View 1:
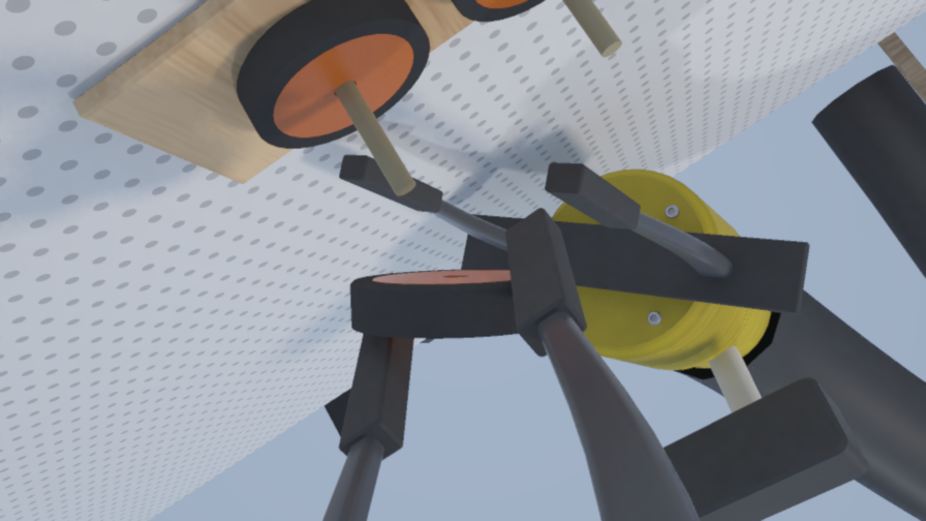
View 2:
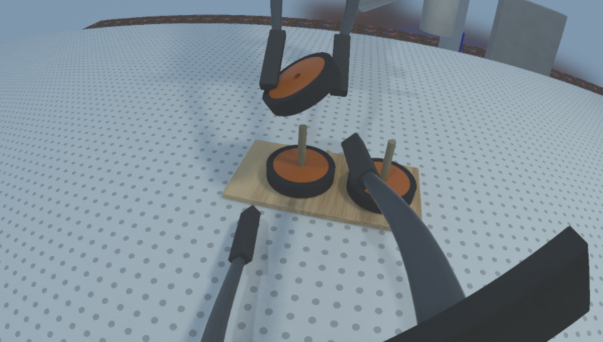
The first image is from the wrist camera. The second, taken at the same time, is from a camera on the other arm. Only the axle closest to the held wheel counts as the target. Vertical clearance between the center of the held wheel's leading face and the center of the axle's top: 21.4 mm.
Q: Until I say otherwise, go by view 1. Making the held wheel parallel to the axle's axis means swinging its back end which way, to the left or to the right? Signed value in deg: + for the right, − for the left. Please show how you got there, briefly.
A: Leading end at (455, 276)
10 mm back along its center line: (457, 326)
If it were straight, that would be at (481, 319)
The difference has a component of 24.9 px to the left
At about 5.09 px/mm, that's 24.9 / 5.09 = 4.9 mm
Its back end leans asin(4.9 / 10) = 29° that way, so its leading end points to the right
Answer: 29
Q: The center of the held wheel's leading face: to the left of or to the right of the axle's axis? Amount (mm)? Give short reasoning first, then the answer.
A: Leading end at (455, 276), axle at (406, 189)
Gap along the axis ≈ 21.4 mm
Pushed straight on, it lands at (402, 188)
Its miss has a component of 2.1 px to the left
Scale that way ≈ 4.89 px/mm
Offset = 2.1 / 4.89 = 0.4 mm
Answer: 0.4 mm left
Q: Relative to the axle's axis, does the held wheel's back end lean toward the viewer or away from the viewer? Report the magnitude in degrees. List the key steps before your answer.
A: If it were straight, the held wheel would be seen about 77° from end-on
It's seen about 94° from end-on
Its back end leans 94 - 77 = 17° away from the viewer, so its leading end points toward the viewer
Answer: 17° away
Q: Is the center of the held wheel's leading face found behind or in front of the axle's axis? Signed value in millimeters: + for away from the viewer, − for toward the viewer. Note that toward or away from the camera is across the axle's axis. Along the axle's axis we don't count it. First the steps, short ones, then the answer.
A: View 1: leading end at (455, 276), axle at (406, 189)
View 2: leading end at (305, 89), axle at (303, 126)
Let g be the gap along the axis, d the offset away from view 1's camera, and s the offset to the right in view 1
s ≈ -0.4 mm
In view 1 it looks 19.7 mm out along the axis: 0.94 g + 0.34 d = 19.7
In view 2 it looks 19.1 mm out along the axis: 0.86 g - 0.48 d - 0.18 s = 19.1
Solving: g = 21.4 mm, d = -1.3 mm
Answer: -1.3
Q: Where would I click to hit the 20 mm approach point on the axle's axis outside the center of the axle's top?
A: (454, 270)
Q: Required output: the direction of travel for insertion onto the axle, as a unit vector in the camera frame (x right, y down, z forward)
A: [-0.51, -0.83, 0.23]
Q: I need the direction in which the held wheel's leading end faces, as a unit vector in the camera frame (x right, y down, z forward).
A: [-0.03, -1.00, -0.06]
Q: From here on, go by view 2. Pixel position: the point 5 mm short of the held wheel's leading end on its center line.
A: (300, 82)
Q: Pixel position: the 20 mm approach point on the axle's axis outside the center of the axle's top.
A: (304, 93)
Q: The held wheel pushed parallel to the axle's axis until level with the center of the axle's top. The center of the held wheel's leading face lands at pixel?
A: (303, 124)
